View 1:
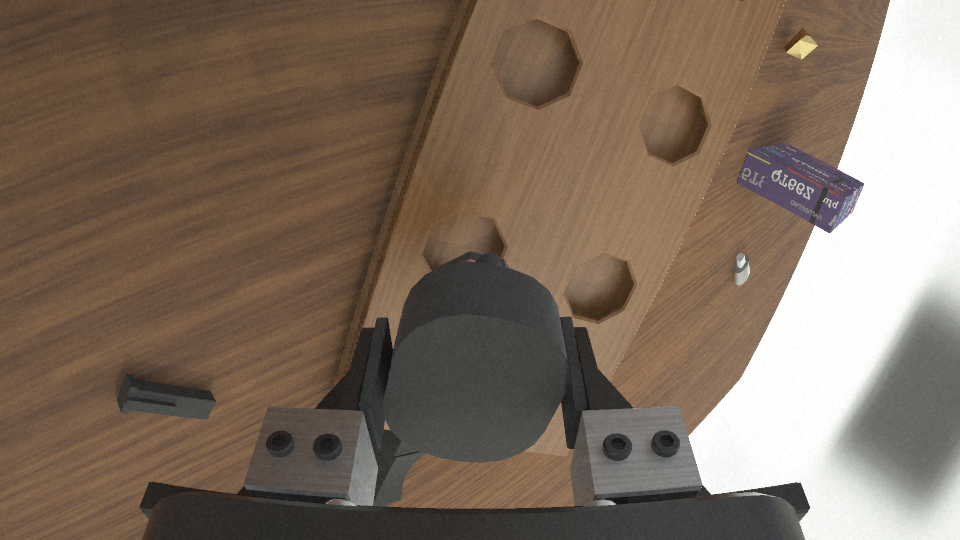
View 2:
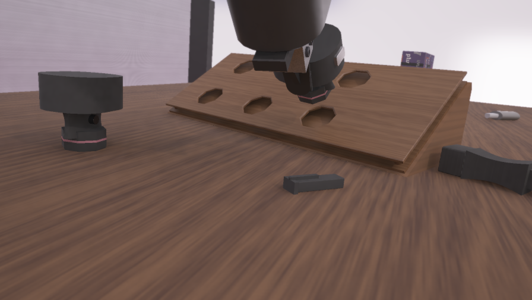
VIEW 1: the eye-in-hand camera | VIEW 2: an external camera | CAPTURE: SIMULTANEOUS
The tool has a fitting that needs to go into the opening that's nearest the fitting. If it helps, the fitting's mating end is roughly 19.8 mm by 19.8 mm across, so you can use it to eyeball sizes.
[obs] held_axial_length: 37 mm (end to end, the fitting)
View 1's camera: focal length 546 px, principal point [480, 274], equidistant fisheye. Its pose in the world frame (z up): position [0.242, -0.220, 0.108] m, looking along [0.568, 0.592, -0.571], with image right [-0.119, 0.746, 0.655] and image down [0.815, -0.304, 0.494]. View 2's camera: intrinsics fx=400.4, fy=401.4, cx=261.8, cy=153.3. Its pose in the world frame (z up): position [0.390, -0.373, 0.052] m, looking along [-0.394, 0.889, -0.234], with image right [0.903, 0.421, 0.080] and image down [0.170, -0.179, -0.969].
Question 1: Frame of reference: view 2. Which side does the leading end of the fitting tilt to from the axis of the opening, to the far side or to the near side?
far side
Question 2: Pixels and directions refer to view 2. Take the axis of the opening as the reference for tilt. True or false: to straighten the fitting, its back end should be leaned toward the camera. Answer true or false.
false
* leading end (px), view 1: [475, 287]
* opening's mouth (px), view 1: [464, 251]
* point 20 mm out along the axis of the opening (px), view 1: [478, 284]
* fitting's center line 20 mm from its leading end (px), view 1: [474, 341]
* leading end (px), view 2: [313, 91]
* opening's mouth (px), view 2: [317, 116]
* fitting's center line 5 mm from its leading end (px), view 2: [312, 85]
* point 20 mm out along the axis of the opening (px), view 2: [309, 88]
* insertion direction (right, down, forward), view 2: [0.31, 0.75, 0.59]
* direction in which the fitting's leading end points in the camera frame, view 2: [0.25, 0.61, 0.75]
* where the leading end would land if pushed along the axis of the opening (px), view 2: [320, 116]
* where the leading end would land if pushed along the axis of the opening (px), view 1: [464, 257]
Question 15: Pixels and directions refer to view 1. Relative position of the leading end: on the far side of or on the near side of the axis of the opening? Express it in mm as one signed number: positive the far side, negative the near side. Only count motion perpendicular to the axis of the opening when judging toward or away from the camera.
1.8
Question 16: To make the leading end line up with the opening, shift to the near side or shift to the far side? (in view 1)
near side
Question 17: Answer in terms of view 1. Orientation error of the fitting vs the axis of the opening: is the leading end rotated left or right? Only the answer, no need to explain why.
right
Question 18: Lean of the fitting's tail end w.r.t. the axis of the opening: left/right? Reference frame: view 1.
left
